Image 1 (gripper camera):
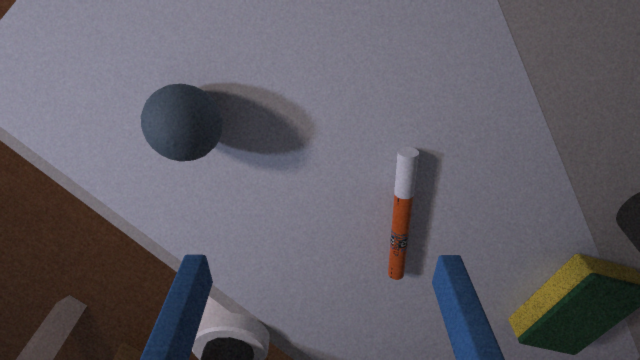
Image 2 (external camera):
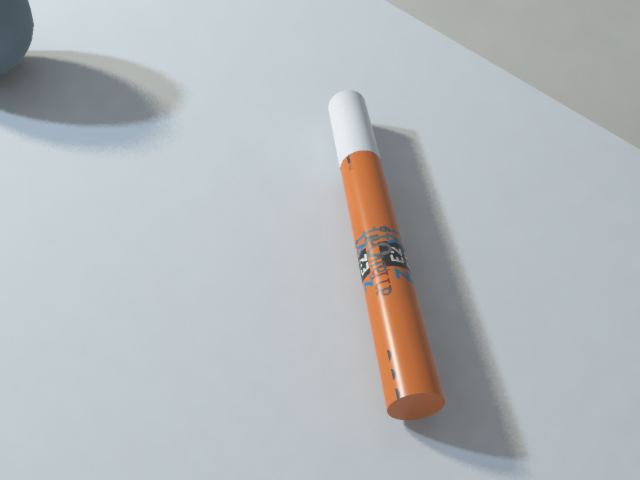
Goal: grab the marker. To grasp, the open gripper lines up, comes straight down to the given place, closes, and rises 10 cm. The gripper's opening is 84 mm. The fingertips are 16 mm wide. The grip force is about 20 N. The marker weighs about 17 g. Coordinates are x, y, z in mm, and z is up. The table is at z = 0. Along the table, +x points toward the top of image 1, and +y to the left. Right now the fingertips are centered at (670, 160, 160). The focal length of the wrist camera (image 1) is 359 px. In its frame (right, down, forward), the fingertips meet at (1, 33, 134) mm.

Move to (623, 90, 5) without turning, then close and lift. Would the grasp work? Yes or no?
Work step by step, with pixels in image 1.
Open fingertips: (356, 160) and (461, 160)
Their height above the table: 5 mm
Way in: clear.
The fingers overlap it by 11 mm from their tips.
Width at the pads: 15 mm
Once gripped, the pads press on it head-on.
Weight: about 17 g
Center of mass: (401, 220), 60 mm horizontally from the middle of where it's gripped
The pads can hold that.
Answer: Yes

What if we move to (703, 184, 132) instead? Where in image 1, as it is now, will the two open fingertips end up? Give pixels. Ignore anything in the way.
(153, 155) and (370, 155)

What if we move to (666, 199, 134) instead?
(137, 229) and (328, 229)

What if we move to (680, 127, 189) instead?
(290, 323) and (581, 324)

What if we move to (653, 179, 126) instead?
(194, 239) and (370, 240)
